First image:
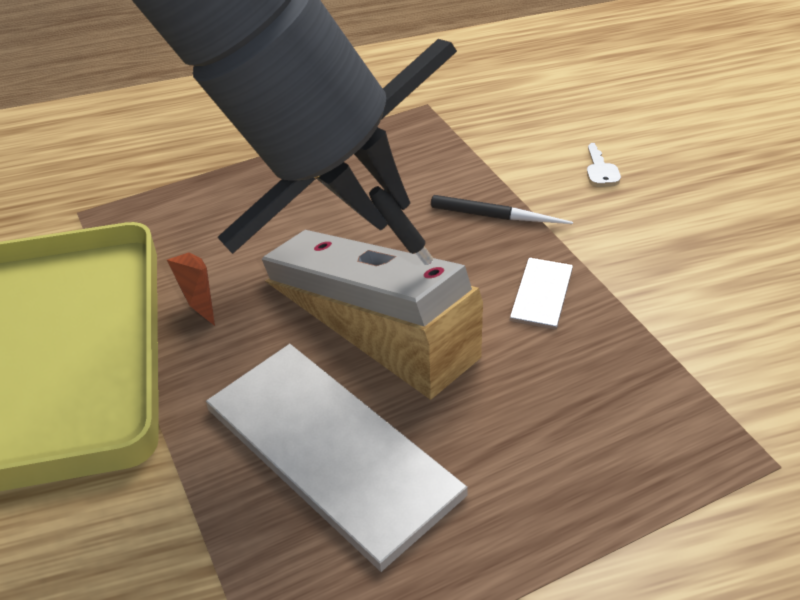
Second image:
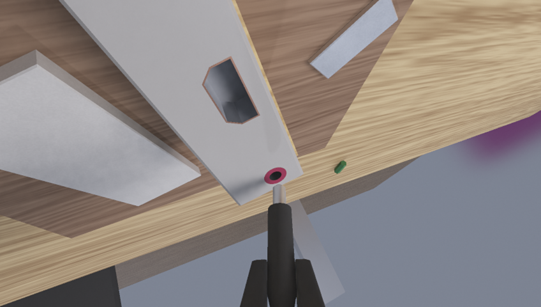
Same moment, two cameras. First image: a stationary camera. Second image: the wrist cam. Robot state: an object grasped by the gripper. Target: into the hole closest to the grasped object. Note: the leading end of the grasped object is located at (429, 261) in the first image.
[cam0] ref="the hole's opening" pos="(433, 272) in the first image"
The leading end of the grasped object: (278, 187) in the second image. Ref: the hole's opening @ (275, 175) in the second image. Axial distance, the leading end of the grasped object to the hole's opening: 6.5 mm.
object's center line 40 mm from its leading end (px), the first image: (384, 203)
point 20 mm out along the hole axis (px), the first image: (422, 237)
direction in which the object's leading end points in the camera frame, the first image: [0.54, 0.65, 0.54]
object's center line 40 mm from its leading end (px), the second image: (281, 288)
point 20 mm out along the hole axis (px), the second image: (291, 212)
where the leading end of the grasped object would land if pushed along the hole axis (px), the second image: (274, 176)
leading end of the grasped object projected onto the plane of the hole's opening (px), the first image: (432, 273)

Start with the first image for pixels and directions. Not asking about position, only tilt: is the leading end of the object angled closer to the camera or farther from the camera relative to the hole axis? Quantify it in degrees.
farther, 8°

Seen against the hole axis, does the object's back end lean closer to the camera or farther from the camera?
closer

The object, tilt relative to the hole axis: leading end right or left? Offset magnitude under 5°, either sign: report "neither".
right
